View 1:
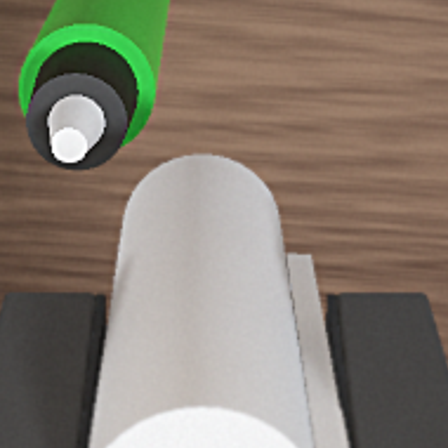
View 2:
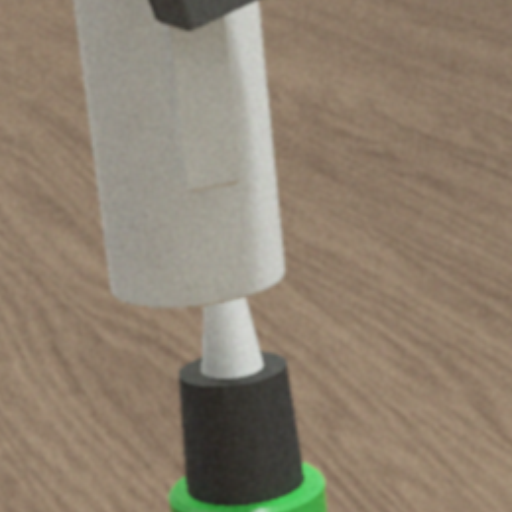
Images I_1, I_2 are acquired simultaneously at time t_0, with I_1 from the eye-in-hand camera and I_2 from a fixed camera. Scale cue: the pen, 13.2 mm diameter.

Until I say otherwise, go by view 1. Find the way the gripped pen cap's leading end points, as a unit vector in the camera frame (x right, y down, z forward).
[-0.01, -0.23, 0.97]

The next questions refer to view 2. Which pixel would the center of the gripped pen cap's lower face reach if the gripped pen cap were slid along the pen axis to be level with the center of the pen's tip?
(204, 336)

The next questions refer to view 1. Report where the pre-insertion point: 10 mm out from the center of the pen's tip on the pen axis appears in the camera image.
(59, 174)

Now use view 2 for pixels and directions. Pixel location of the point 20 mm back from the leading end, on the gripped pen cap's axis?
(174, 81)

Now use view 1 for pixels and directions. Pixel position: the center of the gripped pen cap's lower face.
(201, 228)

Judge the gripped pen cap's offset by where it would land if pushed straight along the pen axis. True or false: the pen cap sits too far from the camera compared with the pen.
True

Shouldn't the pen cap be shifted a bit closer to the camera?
Yes

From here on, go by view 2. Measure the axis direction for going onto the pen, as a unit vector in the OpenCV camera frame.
[0.13, 0.93, 0.33]

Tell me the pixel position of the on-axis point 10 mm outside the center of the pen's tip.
(213, 196)

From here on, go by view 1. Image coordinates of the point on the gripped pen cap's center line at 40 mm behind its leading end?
(201, 400)

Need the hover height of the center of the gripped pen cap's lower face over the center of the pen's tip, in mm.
5.6 mm

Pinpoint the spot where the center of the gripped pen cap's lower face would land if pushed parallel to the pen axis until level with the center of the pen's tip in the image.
(202, 211)

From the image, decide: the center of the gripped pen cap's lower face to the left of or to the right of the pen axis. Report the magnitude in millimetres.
Right, 15.8 mm

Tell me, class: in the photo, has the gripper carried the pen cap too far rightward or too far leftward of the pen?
It has carried it too far rightward.

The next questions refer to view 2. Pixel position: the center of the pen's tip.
(223, 288)

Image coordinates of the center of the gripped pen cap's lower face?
(197, 282)

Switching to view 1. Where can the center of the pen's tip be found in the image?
(69, 145)
